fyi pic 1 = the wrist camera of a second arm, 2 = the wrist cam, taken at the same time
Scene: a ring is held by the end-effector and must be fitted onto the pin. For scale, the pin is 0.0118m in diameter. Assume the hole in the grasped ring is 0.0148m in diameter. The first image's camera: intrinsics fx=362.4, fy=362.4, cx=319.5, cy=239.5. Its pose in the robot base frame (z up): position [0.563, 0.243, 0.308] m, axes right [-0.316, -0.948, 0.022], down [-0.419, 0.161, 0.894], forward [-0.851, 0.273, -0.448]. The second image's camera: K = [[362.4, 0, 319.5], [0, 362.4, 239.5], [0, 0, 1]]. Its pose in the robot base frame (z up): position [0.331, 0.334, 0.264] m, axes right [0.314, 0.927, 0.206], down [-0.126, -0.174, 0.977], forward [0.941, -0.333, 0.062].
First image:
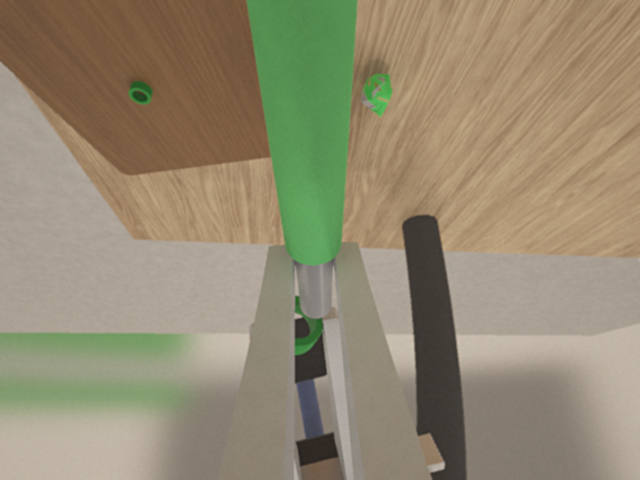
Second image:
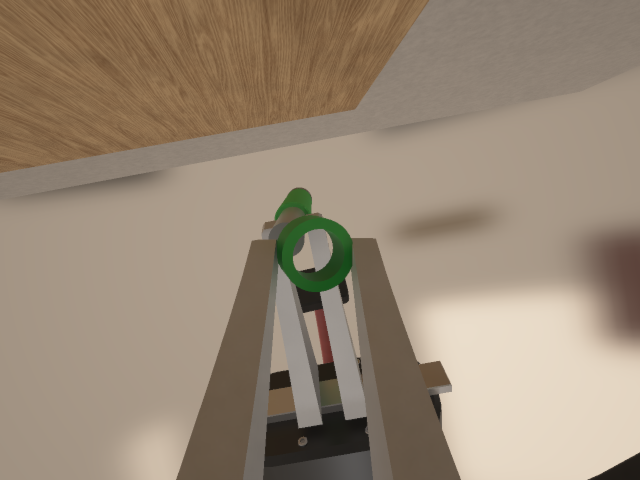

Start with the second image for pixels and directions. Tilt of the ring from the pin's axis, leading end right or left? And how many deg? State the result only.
Left, 15 degrees
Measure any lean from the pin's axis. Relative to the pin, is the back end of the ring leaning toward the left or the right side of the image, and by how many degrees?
Toward the right side, 15 degrees
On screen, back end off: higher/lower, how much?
Higher, 4°
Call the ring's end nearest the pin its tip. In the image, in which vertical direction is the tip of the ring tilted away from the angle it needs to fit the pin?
Down
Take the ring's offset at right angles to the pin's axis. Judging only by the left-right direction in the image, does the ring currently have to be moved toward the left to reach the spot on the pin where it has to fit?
Yes
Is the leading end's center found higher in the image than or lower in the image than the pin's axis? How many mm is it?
Lower, 1.0 mm
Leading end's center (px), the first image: (297, 319)
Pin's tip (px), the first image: (316, 303)
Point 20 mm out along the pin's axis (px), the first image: (316, 324)
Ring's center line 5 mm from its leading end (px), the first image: (295, 324)
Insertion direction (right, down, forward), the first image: [-0.01, -0.58, -0.81]
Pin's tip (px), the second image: (286, 240)
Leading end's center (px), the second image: (309, 249)
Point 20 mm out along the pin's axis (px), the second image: (281, 255)
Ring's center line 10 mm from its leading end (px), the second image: (318, 255)
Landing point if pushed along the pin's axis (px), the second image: (309, 242)
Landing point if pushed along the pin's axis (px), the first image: (296, 310)
